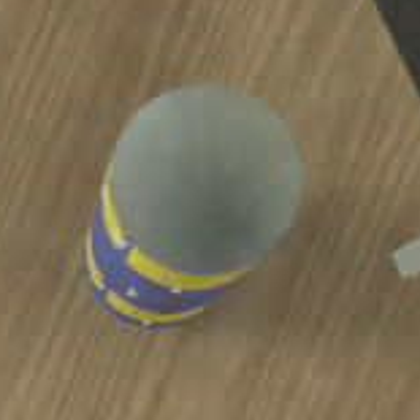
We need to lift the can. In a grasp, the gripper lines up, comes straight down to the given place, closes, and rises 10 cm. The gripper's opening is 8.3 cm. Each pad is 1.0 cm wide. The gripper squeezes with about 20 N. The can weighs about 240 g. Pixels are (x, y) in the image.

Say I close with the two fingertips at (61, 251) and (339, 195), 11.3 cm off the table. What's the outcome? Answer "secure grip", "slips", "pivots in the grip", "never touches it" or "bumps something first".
secure grip
